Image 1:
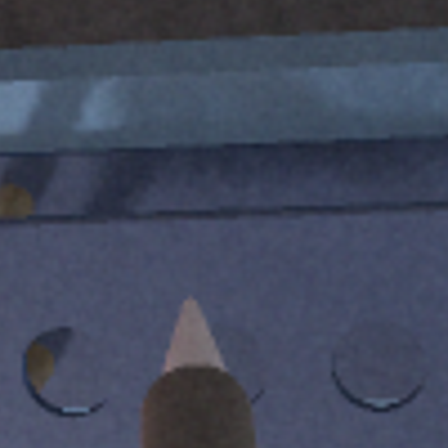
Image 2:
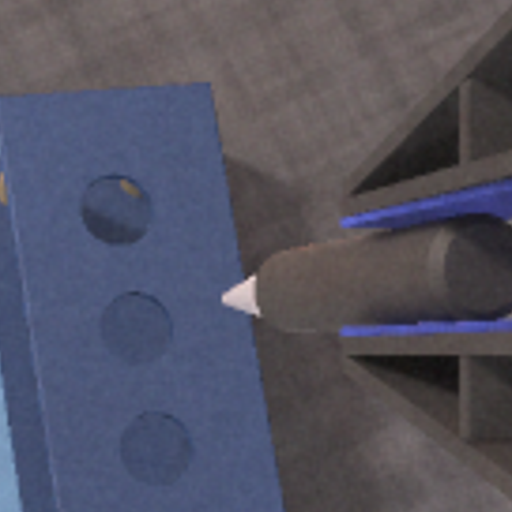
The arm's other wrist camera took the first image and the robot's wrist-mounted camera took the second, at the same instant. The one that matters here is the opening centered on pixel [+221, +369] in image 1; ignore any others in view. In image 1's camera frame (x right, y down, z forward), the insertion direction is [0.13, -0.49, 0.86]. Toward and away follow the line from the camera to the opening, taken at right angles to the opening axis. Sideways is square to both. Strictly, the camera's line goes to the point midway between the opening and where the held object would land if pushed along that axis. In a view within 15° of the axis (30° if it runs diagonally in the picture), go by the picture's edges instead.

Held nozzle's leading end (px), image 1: (190, 306)
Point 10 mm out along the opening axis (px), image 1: (205, 404)
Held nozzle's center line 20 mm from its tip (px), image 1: (194, 382)
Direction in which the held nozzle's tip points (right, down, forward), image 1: [-0.05, -0.51, 0.86]
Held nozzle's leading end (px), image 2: (227, 299)
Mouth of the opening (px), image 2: (136, 328)
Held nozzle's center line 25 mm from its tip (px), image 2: (286, 292)
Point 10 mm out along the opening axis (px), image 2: (153, 312)
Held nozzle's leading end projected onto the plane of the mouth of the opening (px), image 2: (208, 315)
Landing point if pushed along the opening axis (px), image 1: (206, 275)

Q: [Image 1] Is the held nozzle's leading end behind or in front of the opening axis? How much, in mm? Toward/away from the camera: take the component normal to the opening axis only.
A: In front, 8.1 mm

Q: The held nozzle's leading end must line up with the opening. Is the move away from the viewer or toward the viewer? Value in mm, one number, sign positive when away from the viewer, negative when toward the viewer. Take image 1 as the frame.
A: 8.1

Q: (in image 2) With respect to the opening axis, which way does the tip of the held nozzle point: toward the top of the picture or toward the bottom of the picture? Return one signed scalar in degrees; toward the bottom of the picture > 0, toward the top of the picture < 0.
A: -10.7

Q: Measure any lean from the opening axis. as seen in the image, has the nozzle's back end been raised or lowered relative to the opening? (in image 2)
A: it's been lowered.
